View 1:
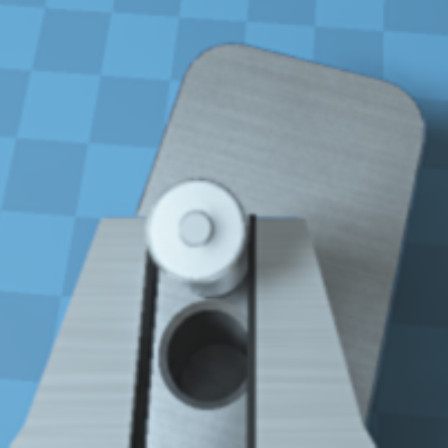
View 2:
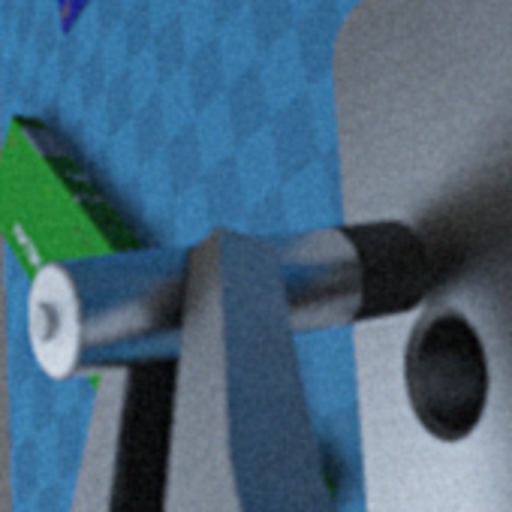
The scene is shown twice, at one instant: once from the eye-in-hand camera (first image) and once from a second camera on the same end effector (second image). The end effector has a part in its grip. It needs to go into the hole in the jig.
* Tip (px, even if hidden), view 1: (213, 260)
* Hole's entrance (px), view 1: (208, 353)
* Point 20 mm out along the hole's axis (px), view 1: (200, 326)
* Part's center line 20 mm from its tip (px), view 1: (207, 248)
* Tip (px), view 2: (398, 265)
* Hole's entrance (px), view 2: (444, 372)
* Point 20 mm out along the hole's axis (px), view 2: (292, 374)
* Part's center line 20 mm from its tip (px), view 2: (259, 287)
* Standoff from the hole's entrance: 3 mm
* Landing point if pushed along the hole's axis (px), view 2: (416, 266)
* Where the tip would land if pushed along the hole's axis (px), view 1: (214, 264)
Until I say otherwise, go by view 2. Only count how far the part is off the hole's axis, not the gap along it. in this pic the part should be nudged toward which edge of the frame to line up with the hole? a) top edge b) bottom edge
b
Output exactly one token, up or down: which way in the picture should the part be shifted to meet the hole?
down
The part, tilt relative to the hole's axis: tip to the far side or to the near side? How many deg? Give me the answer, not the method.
4 degrees to the far side
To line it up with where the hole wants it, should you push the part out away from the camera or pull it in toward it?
Pull in
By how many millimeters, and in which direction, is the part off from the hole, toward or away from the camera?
4 mm away from the camera
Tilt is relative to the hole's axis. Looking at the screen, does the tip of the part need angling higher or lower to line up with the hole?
Lower
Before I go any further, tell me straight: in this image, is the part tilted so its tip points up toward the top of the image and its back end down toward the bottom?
Yes
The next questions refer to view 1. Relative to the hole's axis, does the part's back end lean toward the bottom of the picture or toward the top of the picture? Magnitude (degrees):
9 degrees down
